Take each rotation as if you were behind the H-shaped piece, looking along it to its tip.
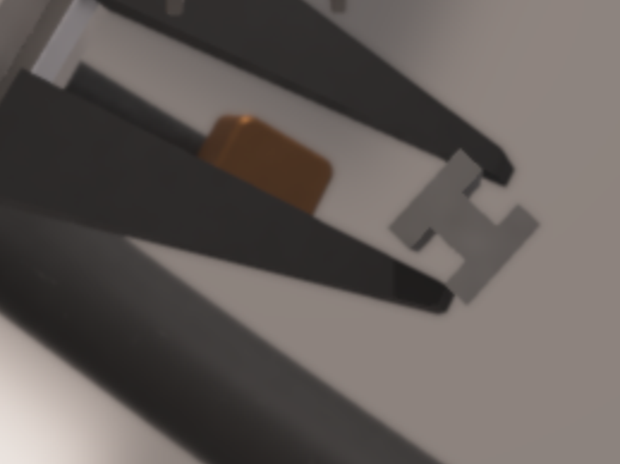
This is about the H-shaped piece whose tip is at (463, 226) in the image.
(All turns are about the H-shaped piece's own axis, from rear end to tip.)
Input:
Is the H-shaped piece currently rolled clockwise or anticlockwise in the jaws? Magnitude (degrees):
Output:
anticlockwise, 16°
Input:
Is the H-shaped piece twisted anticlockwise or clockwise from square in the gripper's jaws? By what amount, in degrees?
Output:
anticlockwise, 16°
